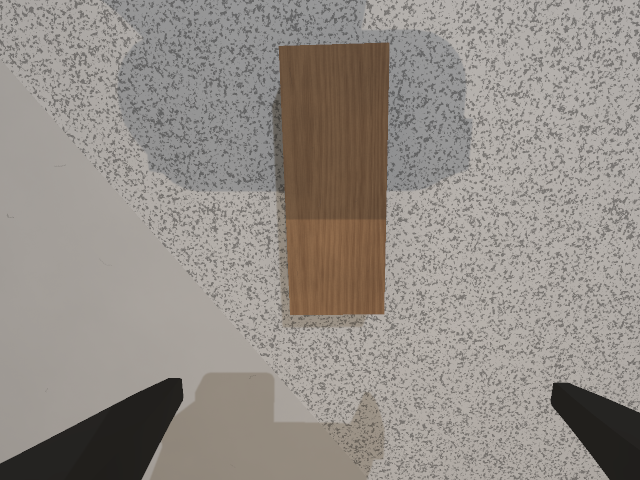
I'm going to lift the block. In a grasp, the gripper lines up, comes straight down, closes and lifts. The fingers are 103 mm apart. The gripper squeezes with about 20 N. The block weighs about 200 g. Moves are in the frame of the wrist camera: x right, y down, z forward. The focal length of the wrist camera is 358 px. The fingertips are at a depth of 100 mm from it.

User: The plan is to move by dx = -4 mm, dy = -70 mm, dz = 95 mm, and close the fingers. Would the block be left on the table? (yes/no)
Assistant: yes

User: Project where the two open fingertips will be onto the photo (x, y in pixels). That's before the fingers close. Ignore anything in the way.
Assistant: (241, 188) and (430, 187)

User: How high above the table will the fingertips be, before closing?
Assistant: 43 mm

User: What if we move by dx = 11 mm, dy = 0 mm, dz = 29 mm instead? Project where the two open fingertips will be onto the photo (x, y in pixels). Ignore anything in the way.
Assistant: (242, 355) and (529, 358)

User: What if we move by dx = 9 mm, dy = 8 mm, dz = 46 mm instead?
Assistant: (247, 361) and (500, 363)

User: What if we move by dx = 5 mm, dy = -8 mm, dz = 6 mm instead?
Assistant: (205, 351) and (553, 354)

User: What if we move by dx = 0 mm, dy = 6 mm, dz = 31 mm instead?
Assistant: (214, 369) and (496, 372)

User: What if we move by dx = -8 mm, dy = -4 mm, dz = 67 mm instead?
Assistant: (219, 320) and (440, 321)

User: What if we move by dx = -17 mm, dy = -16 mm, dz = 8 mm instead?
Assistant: (137, 323) and (476, 325)

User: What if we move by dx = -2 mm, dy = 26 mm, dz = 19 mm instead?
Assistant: (197, 440) and (507, 445)
